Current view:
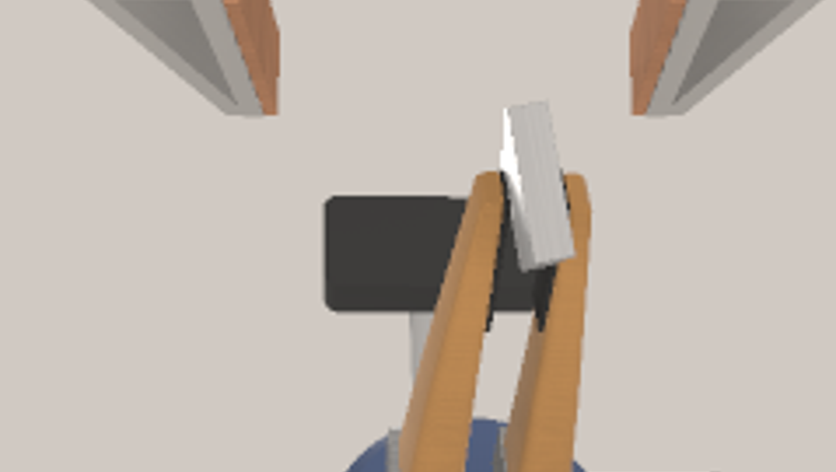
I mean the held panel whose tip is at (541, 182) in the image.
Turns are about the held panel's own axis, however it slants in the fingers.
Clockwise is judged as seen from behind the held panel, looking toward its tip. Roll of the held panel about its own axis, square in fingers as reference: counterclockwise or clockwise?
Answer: clockwise

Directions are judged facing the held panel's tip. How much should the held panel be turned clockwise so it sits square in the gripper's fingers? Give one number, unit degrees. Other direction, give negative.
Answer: +11

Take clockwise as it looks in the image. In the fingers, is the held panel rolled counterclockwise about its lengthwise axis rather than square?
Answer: yes

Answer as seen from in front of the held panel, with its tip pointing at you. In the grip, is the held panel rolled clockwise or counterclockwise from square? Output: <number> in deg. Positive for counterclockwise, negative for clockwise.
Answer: +11
